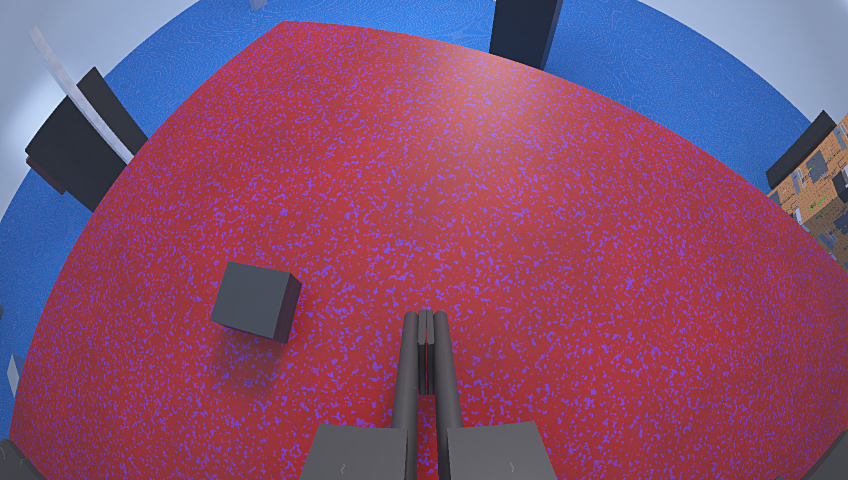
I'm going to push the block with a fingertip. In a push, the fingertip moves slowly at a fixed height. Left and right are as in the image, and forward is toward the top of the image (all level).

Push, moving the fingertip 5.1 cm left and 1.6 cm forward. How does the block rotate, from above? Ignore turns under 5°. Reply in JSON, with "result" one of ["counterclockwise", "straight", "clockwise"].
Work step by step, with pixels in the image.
The push goes from (425, 334) to (284, 284).
In the image, it goes mostly left.
The center of mass is at (255, 302).
The push's line passes above the center of mass.
Pushing left, above the center of mass, turns it counterclockwise.
Answer: {"result": "counterclockwise"}
